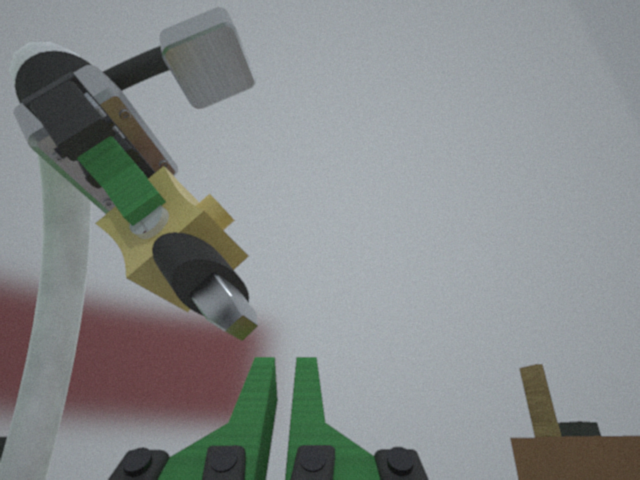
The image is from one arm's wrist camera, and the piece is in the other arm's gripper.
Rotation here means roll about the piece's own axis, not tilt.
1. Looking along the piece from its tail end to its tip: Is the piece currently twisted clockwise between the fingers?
Yes
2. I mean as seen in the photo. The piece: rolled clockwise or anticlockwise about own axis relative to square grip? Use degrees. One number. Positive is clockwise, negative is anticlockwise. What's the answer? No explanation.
-6
